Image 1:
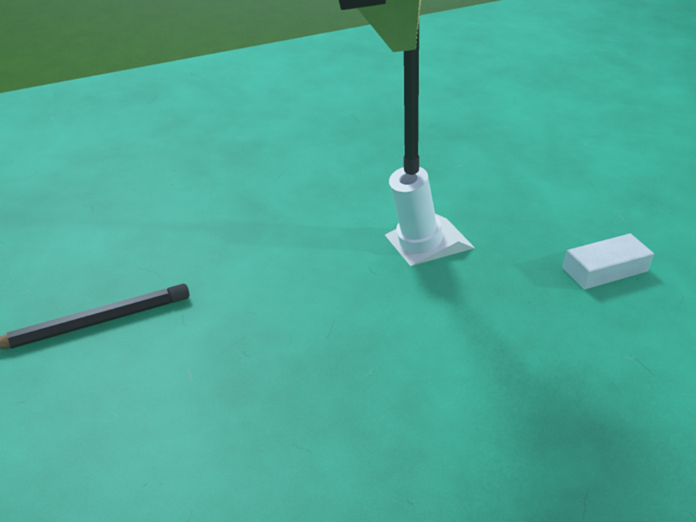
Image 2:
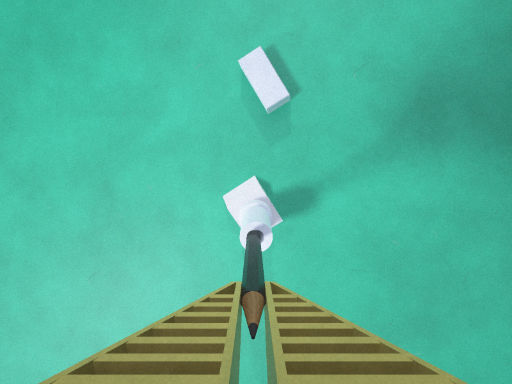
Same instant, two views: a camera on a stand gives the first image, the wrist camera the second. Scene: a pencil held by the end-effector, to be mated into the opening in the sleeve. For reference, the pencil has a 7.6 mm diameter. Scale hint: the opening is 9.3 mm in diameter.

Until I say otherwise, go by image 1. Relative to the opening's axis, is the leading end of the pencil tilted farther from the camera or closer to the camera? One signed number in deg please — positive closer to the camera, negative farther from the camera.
-2

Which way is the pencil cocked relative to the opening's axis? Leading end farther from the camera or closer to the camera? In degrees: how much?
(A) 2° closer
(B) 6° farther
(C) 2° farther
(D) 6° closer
C

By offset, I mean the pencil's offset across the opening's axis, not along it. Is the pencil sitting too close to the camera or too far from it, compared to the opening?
Too far

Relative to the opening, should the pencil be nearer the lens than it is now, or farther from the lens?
Nearer

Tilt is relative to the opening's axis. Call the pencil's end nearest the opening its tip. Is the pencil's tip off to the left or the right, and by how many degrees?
The left, 9°

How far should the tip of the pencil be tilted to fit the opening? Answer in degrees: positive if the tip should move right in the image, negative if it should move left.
+9°

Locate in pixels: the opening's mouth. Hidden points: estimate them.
(408,178)

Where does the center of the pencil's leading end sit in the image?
(411,171)

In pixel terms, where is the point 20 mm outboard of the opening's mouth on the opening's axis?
(401,146)

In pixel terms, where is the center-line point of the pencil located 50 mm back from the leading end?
(411,83)

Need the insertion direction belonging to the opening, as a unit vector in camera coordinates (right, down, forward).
[0.22, 0.69, 0.69]

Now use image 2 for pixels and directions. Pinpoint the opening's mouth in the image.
(256,237)

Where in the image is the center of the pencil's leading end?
(253,236)

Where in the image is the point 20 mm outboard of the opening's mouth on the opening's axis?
(256,252)

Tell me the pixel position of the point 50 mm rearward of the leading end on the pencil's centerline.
(253,266)

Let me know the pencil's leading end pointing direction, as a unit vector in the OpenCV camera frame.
[0.00, -0.08, 1.00]

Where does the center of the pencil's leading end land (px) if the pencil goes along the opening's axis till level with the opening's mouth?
(253,234)

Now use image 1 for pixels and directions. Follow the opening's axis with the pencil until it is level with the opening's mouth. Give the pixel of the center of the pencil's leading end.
(412,176)
